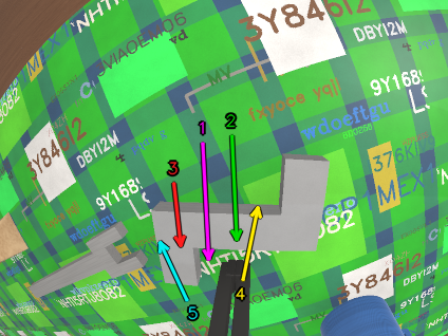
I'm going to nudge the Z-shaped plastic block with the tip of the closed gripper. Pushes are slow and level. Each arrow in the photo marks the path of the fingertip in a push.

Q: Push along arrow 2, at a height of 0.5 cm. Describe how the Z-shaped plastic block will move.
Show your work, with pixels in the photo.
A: The push goes from (232, 136) to (236, 239).
In the photo, it goes mostly down.
The center of mass is at (235, 226).
The push's line passes through the center of mass.
Pushing down, through the center of mass, slides it with almost no turn.
Answer: It slides along with almost no turn.
